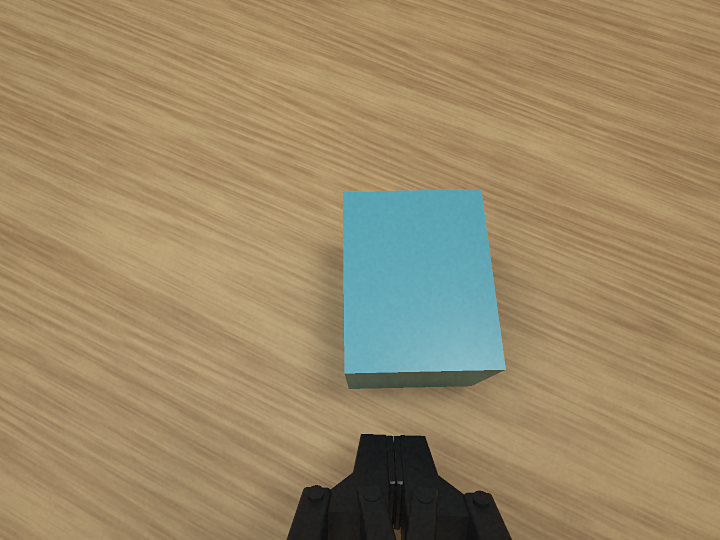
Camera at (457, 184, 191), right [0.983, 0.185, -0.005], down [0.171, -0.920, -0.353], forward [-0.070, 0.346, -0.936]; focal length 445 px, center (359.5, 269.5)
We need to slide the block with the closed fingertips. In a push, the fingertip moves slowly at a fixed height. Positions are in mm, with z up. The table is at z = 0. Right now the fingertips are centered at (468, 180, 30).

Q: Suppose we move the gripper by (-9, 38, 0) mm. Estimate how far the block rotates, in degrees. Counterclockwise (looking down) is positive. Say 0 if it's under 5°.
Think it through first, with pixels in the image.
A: The push goes from (391, 457) to (382, 341).
In the image, it goes mostly up.
The center of mass is at (411, 295). Projected to the push's height, it's at (412, 290).
The push's line passes left of the center of mass.
Pushing up, left of the center of mass, turns it clockwise.
Answer: -6

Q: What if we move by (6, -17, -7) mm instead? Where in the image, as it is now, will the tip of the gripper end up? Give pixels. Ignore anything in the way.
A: (401, 513)

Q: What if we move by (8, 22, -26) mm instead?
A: (414, 401)

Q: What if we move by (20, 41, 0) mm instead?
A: (465, 349)

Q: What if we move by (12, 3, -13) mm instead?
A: (423, 453)

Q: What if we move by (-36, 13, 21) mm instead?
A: (286, 390)
